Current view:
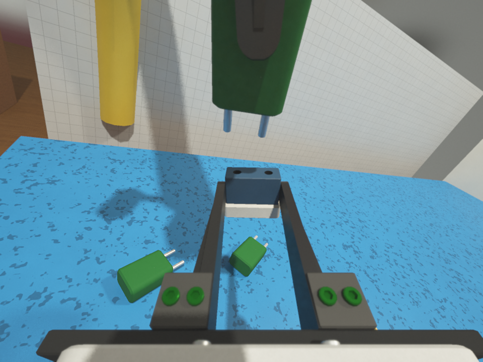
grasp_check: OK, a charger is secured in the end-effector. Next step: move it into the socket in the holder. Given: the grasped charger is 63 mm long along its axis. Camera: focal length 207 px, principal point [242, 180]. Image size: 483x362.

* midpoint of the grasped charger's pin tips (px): [244, 133]
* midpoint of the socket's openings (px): [252, 172]
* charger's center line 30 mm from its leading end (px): [251, 76]
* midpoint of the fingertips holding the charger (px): [258, 64]
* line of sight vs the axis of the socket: 61°
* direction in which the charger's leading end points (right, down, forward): [-0.10, 0.66, 0.74]

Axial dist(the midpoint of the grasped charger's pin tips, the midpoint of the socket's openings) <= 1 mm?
no
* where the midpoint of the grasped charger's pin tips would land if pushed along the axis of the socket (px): [244, 172]
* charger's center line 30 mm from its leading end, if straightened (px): [244, 71]

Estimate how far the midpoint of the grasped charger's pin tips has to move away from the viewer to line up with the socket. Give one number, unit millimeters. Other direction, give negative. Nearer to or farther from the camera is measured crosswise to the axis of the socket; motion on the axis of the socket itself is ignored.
0

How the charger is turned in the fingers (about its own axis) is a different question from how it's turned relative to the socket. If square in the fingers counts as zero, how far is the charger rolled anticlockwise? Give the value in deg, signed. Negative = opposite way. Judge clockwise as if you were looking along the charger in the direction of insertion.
+1

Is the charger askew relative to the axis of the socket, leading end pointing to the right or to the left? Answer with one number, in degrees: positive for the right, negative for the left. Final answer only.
-6

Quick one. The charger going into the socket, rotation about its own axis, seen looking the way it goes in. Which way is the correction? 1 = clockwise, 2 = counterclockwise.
2

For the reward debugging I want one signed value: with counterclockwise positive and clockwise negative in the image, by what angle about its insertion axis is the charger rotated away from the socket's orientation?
-4°

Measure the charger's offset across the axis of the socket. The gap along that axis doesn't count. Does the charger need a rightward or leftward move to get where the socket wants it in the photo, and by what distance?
Rightward, 5 mm

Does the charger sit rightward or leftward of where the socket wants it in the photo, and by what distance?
Leftward, 5 mm

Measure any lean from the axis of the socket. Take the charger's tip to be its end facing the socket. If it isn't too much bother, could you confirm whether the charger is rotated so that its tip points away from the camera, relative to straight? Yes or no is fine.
Yes

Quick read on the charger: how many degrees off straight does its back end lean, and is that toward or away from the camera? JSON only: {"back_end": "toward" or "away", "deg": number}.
{"back_end": "toward", "deg": 17}

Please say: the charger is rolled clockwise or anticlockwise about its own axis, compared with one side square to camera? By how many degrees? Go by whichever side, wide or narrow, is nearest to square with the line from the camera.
clockwise, 2°
